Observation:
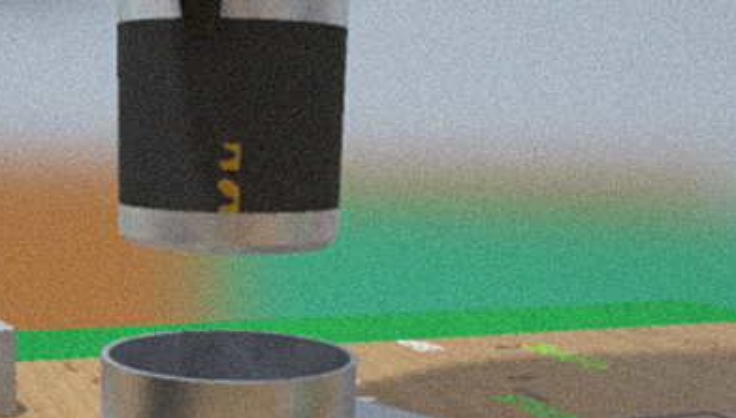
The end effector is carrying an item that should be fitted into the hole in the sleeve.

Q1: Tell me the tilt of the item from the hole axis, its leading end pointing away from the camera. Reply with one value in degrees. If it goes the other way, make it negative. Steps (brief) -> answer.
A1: If it were straight, the item would be seen about 84° from end-on
It's seen about 84° from end-on
Its back end leans 84 - 84 = 0°
Answer: 0
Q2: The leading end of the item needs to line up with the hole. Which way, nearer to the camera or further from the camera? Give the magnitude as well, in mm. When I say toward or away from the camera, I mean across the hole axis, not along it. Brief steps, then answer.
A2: Leading end at (228, 242), hole at (229, 353)
Gap along the axis ≈ 25.2 mm
Pushed straight in, it lands at (225, 355)
Its miss has a component of 2.7 px nearer to the camera
Scale that way ≈ 0.91 px/mm
Offset = 2.7 / 0.91 = 3.0 mm
Answer: 3.0 mm further
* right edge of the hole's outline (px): (349, 356)
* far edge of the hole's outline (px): (229, 331)
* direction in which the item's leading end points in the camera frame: [-0.02, 0.96, 0.29]
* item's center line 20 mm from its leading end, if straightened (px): (230, 147)
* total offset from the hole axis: 3.1 mm
